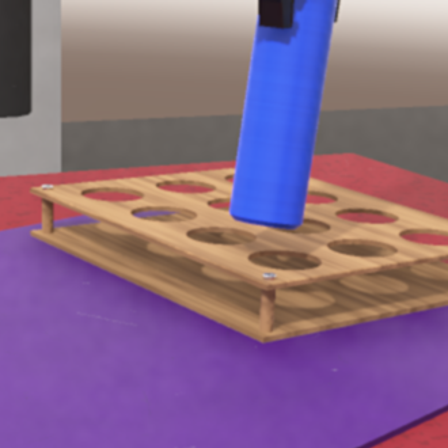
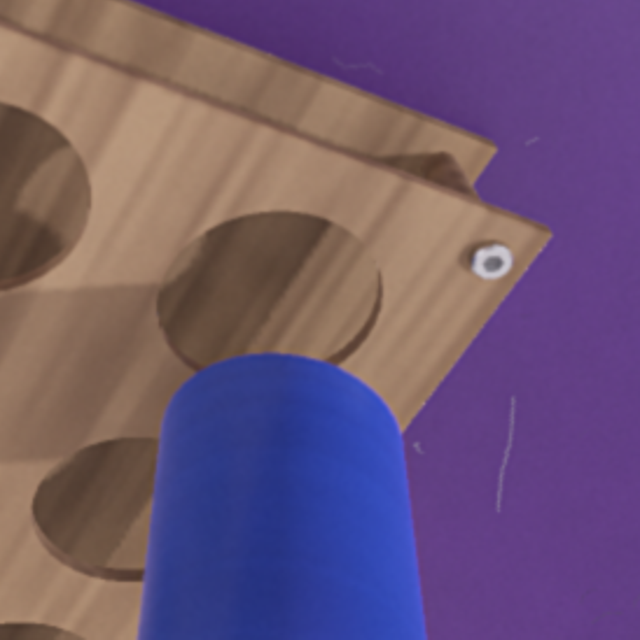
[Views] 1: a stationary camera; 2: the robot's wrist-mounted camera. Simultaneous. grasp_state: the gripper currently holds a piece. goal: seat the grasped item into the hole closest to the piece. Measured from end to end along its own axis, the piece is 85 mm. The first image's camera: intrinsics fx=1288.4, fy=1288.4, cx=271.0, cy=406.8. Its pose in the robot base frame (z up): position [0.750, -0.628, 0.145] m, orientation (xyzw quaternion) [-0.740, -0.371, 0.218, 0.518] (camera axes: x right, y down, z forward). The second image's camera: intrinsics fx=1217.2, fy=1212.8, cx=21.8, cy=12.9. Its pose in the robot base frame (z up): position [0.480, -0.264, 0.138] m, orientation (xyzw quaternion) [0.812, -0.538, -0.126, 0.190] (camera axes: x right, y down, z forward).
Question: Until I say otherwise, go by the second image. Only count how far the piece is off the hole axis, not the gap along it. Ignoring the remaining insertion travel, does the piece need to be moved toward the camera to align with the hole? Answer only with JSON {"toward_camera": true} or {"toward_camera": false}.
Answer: {"toward_camera": true}
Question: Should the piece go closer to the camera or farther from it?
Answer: Closer
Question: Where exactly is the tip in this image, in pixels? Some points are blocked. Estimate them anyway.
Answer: (279,432)
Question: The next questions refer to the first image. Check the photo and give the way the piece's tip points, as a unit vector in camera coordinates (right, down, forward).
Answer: [-0.15, 0.97, 0.21]
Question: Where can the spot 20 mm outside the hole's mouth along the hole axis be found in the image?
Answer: (288,206)
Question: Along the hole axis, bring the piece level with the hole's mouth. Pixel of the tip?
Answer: (263,255)
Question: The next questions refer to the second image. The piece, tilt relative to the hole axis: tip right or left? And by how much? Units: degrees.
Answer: 10° right
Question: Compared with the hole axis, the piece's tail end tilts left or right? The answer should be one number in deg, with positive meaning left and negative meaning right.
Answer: 10
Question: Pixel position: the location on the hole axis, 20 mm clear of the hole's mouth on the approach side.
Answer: (303,426)
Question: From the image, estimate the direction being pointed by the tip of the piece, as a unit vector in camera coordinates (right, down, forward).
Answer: [0.19, -0.43, 0.88]
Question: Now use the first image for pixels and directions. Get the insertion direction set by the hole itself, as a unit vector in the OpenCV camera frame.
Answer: [-0.06, 0.93, 0.37]
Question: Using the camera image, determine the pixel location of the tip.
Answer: (264,224)
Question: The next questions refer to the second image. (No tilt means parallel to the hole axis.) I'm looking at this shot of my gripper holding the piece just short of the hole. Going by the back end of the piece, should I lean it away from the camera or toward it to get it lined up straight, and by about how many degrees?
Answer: Away from the camera, 3°
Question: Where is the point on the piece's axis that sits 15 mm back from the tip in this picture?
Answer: (279,537)
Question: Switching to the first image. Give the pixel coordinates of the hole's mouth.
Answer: (284,259)
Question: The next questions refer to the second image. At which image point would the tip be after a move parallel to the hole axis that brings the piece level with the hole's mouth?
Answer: (261,361)
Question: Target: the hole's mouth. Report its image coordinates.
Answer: (269,303)
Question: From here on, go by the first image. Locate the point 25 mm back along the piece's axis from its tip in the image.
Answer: (275,155)
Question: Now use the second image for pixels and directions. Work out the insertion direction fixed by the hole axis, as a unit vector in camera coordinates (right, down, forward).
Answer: [0.00, -0.44, 0.90]
